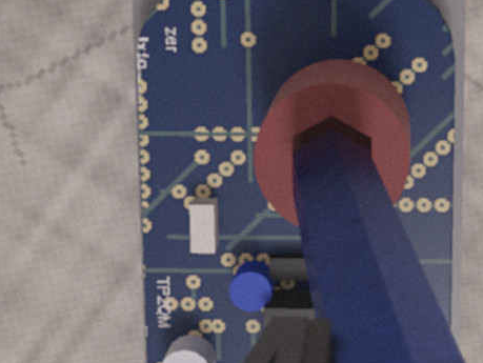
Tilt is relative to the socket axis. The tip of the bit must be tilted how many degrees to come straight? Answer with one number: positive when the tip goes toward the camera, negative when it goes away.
+3.1°

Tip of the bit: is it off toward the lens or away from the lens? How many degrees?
Away from the lens, 3.1°

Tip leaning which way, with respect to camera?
Away from the camera.

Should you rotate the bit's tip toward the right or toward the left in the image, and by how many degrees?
Toward the right, 8.8°

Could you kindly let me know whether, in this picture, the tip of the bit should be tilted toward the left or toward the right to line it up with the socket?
The tip should be tilted toward the right.

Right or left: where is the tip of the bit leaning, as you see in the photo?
left
